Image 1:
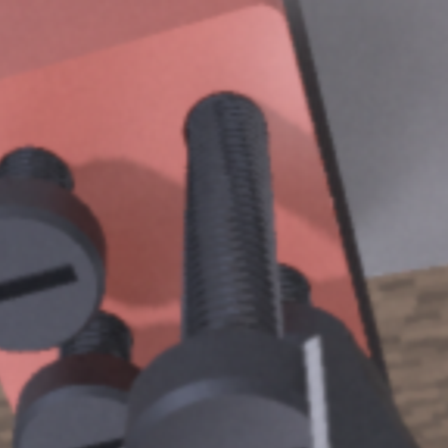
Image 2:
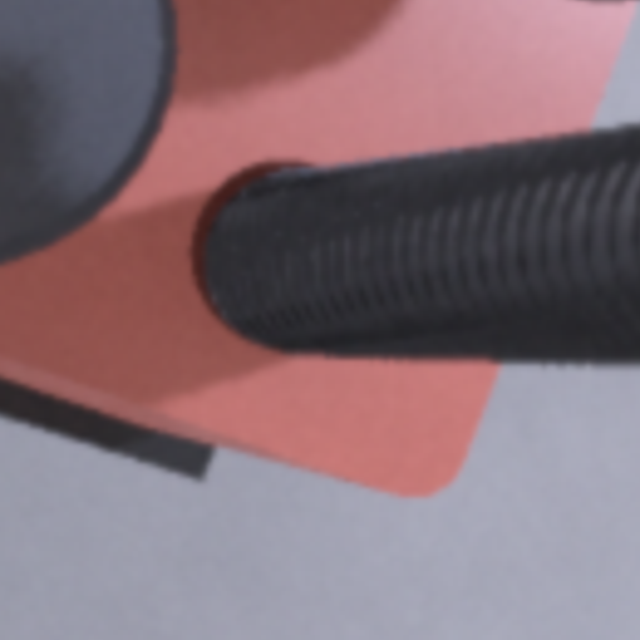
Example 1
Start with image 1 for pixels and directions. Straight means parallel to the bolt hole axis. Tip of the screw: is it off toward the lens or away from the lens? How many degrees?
Toward the lens, 2°

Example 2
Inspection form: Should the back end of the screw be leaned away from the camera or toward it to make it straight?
The back end should be leaned 2° toward the camera.

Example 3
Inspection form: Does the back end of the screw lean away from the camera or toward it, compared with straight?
The back end leans 2° away from the camera.

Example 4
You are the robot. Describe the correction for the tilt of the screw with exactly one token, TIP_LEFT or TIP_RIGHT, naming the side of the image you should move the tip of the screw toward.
TIP_LEFT

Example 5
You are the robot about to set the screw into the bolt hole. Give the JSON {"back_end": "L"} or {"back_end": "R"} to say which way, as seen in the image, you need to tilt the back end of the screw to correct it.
{"back_end": "R"}
